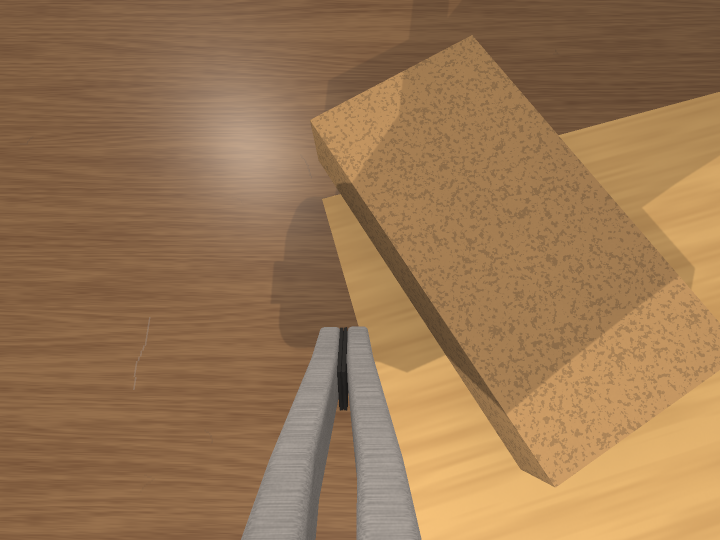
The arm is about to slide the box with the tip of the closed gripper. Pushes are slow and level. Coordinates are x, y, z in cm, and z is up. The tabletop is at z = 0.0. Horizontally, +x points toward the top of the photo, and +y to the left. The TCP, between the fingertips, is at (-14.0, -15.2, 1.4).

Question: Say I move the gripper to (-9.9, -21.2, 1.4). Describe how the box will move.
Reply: It slides along with almost no turn.
